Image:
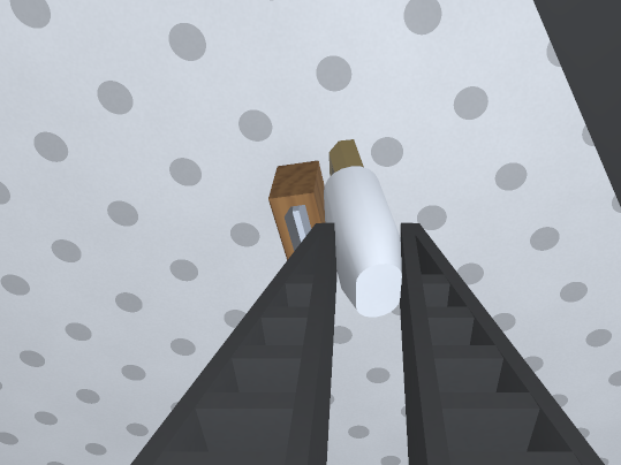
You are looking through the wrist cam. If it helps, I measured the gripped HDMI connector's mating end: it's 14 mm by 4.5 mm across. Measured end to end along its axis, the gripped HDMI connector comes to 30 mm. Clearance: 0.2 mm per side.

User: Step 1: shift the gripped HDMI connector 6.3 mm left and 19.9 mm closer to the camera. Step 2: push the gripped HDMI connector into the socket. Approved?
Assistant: Not yet. That move goes the wrong way. Swing the gripped HDMI connector's rear end 13° left and 6° closer to the camera, pivoting on its tip. Roll it 9° counterclockwise, as seen from its rear end. Move the gripped HDMI connector 6.3 mm left and 19.9 mm farther from the camera. Then push it straight in.

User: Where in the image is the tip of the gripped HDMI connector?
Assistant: (341, 172)

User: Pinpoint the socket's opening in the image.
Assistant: (301, 235)

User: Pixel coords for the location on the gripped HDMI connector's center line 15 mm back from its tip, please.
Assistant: (358, 225)

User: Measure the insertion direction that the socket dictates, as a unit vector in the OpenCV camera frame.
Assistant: [0.00, -0.62, 0.79]

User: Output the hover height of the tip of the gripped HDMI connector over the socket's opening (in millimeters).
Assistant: 6.9

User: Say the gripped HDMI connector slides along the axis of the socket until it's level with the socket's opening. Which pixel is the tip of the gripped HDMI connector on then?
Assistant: (343, 155)
